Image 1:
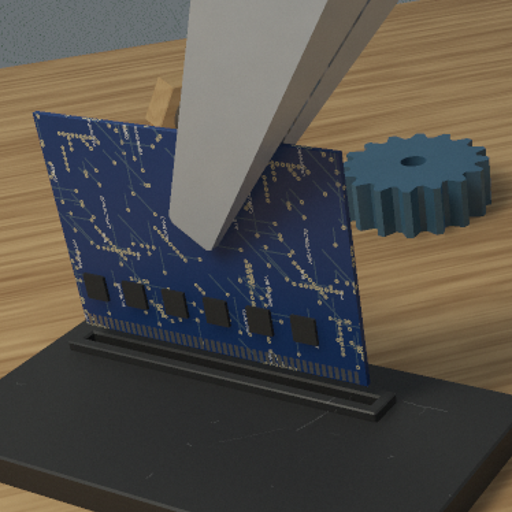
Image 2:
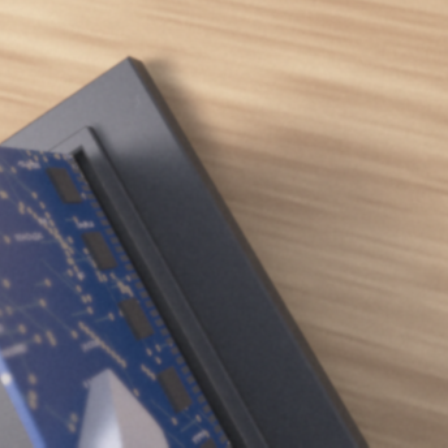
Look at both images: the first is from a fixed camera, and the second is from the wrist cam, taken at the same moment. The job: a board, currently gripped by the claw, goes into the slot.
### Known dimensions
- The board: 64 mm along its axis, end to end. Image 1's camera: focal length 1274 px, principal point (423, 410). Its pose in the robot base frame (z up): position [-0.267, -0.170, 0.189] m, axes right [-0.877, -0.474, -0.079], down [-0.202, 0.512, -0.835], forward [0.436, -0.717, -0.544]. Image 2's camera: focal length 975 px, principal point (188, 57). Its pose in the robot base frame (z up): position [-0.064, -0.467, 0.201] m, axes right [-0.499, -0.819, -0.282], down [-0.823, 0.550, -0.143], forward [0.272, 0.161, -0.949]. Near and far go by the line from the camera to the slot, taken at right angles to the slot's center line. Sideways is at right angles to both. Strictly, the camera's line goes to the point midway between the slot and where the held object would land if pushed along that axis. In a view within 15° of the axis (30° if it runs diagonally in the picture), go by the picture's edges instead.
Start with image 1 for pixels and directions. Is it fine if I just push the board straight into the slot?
Yes. It's lined up and straight, so push it straight in.
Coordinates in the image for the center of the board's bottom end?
(220, 352)
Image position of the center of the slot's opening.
(223, 365)
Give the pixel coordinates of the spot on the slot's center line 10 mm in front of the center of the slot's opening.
(217, 334)
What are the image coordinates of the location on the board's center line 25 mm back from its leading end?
(204, 271)
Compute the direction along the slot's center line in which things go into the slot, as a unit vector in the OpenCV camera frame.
[0.08, 0.84, 0.54]
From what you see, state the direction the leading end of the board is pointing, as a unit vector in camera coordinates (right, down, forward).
[0.08, 0.83, 0.55]
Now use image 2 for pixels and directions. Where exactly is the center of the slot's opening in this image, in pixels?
(189, 364)
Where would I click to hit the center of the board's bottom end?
(183, 367)
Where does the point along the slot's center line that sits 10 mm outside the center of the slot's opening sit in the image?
(174, 372)
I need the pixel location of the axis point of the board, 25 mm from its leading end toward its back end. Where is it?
(140, 391)
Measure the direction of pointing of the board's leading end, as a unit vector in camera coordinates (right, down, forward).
[0.29, 0.14, 0.95]
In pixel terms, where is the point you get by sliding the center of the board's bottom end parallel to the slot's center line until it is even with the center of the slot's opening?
(190, 364)
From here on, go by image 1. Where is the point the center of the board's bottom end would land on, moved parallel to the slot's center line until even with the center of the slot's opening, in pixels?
(223, 365)
